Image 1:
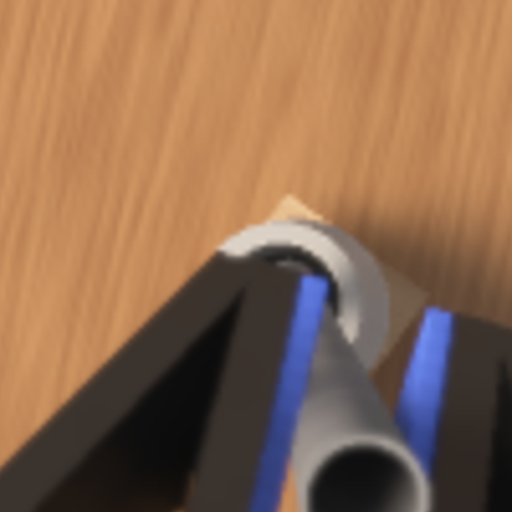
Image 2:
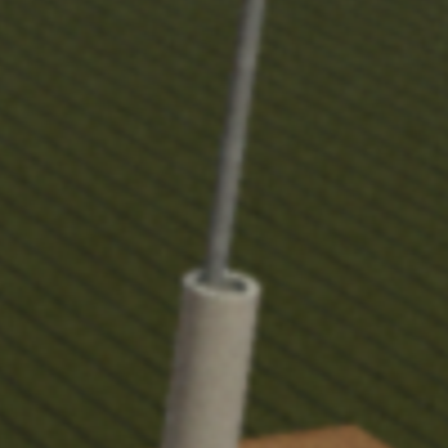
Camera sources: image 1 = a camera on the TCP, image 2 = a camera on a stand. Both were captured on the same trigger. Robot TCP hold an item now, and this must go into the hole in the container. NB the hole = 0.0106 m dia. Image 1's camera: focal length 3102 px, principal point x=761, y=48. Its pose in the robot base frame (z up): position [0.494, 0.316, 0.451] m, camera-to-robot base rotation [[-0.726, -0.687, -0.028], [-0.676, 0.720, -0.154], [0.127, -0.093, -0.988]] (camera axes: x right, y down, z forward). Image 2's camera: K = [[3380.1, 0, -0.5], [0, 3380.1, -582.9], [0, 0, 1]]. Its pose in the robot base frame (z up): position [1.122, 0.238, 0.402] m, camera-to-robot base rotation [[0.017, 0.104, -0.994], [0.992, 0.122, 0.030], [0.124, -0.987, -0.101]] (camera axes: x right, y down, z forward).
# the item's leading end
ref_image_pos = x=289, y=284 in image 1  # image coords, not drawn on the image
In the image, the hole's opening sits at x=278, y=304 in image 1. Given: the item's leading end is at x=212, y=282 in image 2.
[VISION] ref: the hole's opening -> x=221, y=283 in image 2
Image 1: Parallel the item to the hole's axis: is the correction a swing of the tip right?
Yes
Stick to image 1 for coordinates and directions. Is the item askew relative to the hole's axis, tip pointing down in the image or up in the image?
Up
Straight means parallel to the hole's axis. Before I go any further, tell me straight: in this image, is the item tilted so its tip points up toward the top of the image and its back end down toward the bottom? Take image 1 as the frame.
Yes
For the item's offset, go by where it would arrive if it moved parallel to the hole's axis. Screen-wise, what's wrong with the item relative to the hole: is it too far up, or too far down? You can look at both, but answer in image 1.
It's too far up on the screen.
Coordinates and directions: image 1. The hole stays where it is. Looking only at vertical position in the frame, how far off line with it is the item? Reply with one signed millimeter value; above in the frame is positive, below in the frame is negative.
+1.8 mm
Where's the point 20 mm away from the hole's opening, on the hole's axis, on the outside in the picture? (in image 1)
x=272, y=301
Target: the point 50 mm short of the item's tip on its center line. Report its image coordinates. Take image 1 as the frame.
x=299, y=313
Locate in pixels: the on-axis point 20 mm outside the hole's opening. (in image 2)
x=235, y=182
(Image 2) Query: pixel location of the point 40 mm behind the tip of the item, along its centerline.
x=242, y=75
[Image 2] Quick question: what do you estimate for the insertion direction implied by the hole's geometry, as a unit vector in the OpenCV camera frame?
[-0.12, 0.99, 0.10]
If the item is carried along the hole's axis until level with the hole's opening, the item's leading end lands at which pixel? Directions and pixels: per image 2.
x=212, y=283
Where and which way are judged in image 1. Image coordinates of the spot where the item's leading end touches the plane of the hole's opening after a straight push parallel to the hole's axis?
x=289, y=284
